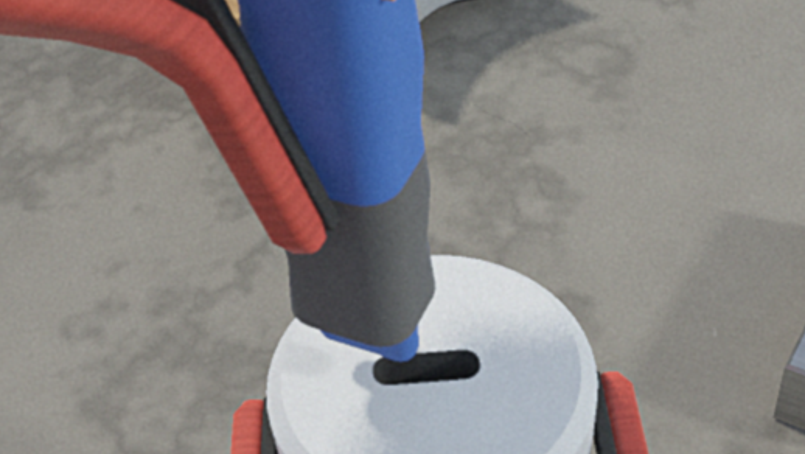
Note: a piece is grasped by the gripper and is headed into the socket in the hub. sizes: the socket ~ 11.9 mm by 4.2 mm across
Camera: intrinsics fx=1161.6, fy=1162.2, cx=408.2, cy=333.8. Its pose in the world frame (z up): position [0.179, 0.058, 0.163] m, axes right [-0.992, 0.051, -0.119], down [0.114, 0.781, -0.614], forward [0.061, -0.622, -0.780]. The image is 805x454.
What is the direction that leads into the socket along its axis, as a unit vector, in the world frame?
[0.06, 0.00, -1.00]

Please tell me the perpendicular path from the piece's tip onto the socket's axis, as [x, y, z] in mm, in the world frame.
[-5.8, 0.4, -0.3]

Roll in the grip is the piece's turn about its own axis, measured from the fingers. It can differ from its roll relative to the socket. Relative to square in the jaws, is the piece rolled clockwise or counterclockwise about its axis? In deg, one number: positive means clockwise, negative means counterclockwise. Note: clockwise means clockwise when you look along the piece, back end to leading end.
0

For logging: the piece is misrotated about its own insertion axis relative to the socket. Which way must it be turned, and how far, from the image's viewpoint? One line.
counterclockwise 27 degrees

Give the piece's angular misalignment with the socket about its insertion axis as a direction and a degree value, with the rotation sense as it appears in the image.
clockwise 27 deg

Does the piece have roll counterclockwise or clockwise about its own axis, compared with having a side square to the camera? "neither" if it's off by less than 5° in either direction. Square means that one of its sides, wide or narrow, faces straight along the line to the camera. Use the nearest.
Clockwise

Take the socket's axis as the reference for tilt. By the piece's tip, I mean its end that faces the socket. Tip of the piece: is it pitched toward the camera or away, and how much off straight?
Toward, 2°

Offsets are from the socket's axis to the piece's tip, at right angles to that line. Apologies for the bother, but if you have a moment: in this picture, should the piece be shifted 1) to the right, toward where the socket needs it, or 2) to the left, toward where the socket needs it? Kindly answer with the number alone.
1

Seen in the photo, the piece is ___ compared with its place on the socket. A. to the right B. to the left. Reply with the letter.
B

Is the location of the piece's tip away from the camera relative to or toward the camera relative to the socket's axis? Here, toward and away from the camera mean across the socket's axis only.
Away

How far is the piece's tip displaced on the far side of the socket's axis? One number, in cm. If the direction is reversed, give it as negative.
0.07

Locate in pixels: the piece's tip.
(369, 338)

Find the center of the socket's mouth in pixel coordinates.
(426, 367)

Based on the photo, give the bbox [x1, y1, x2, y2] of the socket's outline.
[372, 349, 480, 385]

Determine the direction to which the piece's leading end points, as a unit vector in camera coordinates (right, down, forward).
[0.05, 0.64, 0.76]

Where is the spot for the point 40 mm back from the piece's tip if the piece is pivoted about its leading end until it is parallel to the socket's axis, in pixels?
(324, 28)
